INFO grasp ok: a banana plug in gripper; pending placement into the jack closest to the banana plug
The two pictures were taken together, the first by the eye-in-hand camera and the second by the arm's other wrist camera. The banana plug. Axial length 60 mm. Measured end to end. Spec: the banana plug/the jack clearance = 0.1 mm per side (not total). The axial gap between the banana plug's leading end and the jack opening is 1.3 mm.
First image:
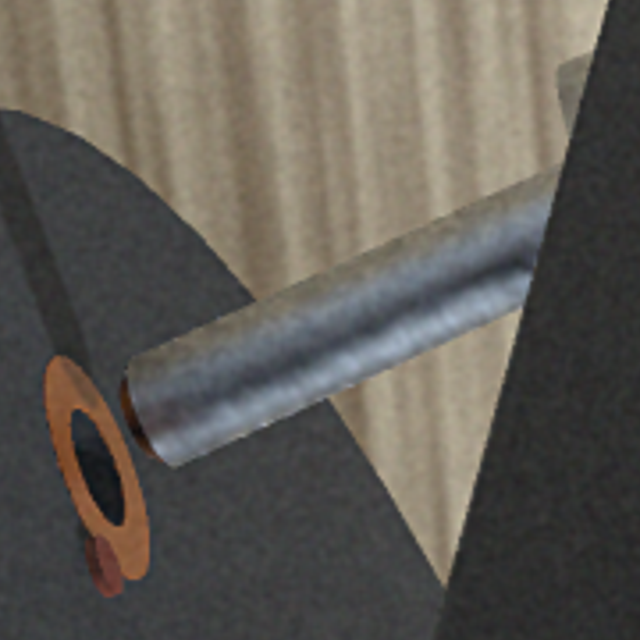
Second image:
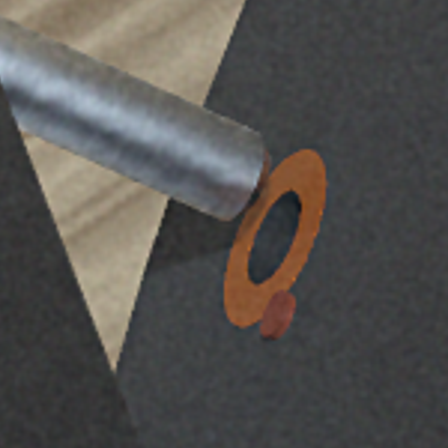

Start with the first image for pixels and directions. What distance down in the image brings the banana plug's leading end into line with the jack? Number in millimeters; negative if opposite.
1
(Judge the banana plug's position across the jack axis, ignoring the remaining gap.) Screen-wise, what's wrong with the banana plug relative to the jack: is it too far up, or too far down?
It's too far up on the screen.
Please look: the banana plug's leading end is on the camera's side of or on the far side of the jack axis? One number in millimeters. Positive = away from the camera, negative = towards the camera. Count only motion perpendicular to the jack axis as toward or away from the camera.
2
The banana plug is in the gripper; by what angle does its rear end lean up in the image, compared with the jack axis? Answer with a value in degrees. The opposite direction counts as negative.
1.5
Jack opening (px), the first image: (97, 467)
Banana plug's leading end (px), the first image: (138, 419)
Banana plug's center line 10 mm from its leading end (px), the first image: (406, 296)
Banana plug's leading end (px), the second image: (253, 182)
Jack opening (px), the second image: (274, 237)
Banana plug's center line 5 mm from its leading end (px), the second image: (151, 136)
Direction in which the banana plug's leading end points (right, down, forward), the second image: [0.88, 0.43, 0.18]
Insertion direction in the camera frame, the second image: [0.87, 0.46, 0.19]
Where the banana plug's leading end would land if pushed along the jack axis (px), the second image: (278, 194)
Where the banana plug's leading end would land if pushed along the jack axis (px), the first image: (103, 434)
